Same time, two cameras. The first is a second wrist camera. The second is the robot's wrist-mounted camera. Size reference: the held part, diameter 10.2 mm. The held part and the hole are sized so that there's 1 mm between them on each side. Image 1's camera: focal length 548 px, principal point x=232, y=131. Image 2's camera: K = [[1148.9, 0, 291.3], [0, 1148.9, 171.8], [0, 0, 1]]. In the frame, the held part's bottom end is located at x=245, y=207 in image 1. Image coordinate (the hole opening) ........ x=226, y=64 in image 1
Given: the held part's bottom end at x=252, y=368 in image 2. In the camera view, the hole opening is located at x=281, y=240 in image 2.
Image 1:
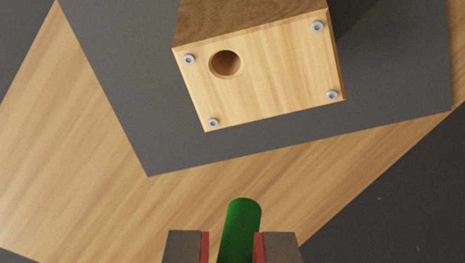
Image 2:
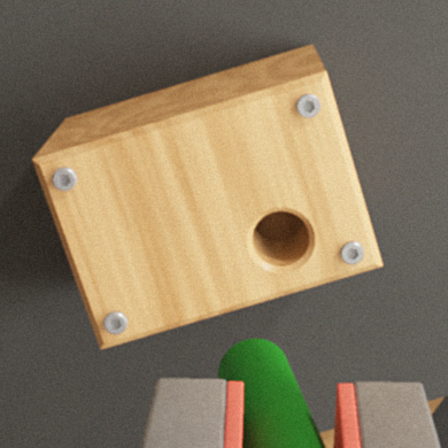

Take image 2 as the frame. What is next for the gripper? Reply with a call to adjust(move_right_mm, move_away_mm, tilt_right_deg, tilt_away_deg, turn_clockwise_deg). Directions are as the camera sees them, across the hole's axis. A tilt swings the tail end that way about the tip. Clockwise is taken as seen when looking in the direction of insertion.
adjust(6.4, 4.2, -8, -1, 0)
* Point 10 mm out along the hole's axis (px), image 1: x=225, y=77
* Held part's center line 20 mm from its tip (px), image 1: x=236, y=259
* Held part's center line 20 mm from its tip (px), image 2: x=274, y=430
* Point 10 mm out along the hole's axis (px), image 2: x=282, y=254
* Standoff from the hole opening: 7.74 cm
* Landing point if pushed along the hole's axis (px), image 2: x=249, y=223
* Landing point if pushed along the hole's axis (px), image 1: x=242, y=72
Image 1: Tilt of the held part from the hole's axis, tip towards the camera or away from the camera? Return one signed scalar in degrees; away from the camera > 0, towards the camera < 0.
1
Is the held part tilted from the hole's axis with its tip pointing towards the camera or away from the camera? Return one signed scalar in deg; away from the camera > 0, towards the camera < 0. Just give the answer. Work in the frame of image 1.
1
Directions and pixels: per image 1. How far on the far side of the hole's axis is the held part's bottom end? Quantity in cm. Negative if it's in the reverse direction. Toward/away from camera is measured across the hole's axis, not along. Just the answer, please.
0.39
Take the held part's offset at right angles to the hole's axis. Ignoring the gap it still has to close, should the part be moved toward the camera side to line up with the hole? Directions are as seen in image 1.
Yes
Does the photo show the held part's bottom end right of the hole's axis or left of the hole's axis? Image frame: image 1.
Right
